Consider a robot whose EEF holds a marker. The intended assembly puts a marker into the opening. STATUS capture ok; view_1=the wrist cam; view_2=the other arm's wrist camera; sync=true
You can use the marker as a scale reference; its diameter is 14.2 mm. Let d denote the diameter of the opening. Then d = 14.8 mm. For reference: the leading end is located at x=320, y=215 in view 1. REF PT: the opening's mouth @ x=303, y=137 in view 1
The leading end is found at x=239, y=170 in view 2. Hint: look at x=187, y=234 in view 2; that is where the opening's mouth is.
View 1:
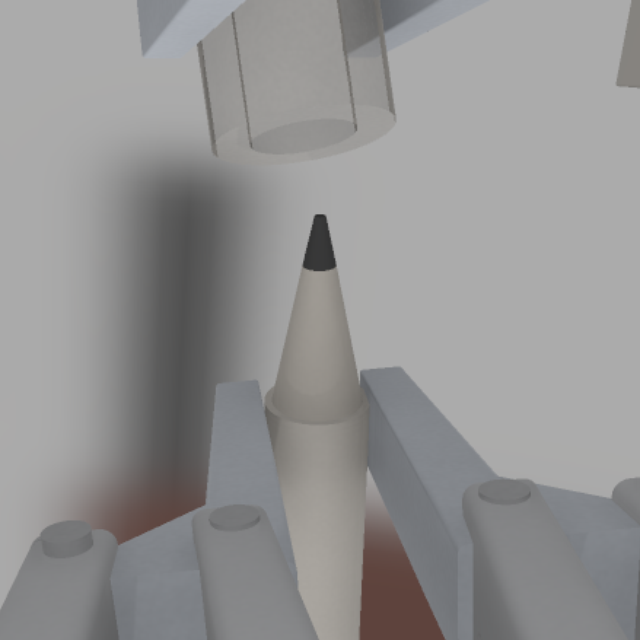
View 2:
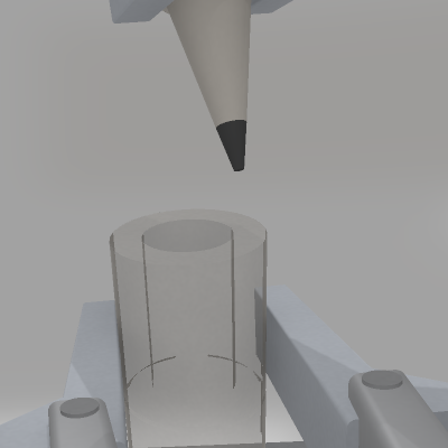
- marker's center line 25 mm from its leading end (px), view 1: x=317, y=398
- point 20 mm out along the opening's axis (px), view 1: x=323, y=282
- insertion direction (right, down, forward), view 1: [-0.14, -0.99, -0.01]
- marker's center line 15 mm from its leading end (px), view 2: x=220, y=63
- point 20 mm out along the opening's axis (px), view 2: x=181, y=108
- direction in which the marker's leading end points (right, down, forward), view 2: [0.16, 0.99, -0.05]
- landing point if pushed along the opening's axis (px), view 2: x=240, y=265
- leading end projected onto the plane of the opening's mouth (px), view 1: x=304, y=101
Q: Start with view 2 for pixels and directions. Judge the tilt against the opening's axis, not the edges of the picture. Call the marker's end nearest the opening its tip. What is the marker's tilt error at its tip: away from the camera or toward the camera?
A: The tip is off by 29° toward the camera.
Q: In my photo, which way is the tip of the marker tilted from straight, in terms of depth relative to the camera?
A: Toward the camera
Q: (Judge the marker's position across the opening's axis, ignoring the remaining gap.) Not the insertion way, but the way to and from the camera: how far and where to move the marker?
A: 13.2 mm farther from the camera
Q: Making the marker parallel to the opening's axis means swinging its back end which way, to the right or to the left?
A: right
